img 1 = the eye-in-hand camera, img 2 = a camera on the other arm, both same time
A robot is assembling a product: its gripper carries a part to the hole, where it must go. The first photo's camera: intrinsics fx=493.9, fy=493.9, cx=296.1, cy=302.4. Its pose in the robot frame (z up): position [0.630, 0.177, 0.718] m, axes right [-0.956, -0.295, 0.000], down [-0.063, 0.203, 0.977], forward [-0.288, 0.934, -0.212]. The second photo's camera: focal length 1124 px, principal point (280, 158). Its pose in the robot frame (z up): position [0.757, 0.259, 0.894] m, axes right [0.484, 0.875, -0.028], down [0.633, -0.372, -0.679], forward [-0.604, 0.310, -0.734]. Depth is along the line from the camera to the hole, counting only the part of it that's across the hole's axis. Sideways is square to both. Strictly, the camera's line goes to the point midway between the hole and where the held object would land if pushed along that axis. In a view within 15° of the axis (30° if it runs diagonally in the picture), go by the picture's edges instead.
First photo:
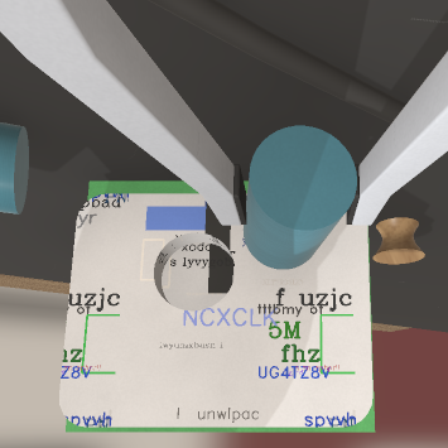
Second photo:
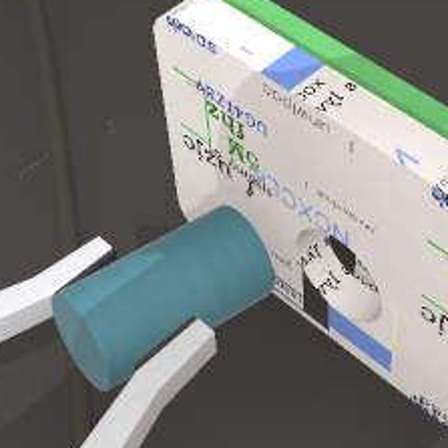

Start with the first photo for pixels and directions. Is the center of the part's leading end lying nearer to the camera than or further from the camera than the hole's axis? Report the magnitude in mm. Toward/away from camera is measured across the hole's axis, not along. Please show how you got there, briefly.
The first photo: tip at (282, 231), hole at (194, 271)
The second photo: tip at (243, 250), hole at (338, 276)
Let g be the gap along the axis, d the offset away from the first photo's camera, and s the offset to the right in the first photo
s ≈ 33.6 mm
In the first photo it looks -6.2 mm out along the axis: 0.34 g + 0.9 d - 0.27 s = -6.2
In the second photo it looks 14.7 mm out along the axis: 0.89 g + 0.31 d + 0.33 s = 14.7
Solving: g = 3.4 mm, d = 1.9 mm
=> further, 1.9 mm
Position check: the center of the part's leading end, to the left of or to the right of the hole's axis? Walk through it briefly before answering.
Tip at (282, 231), hole at (194, 271)
Gap along the axis ≈ 3.5 mm
Pushed straight in, it lands at (282, 234)
Its miss has a component of 95.3 px to the right
Scale that way ≈ 2.83 px/mm
Offset = 95.3 / 2.83 = 33.7 mm
=> right
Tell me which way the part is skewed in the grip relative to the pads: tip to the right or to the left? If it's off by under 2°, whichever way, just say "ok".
left
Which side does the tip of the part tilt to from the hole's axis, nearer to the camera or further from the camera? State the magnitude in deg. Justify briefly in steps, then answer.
Tip at (282, 231)
50 mm back along its center line: (303, 178)
If it were straight, that would be at (276, 161)
The difference has a component of 23.9 px nearer to the camera
At about 3.71 px/mm, that's 23.9 / 3.71 = 6.4 mm
Its back end leans asin(6.4 / 50) = 7° that way, so its tip points further from the camera
=> further, 7°
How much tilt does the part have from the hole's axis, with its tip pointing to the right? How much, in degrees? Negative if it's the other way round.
-6
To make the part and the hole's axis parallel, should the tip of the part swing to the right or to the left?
right
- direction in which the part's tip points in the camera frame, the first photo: [-0.14, 0.12, 0.98]
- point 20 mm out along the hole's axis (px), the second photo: (282, 325)
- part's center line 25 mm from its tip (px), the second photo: (165, 294)
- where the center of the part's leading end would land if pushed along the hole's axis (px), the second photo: (252, 243)
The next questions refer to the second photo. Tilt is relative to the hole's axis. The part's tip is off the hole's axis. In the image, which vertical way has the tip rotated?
Down
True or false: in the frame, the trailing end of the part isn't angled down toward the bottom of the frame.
True
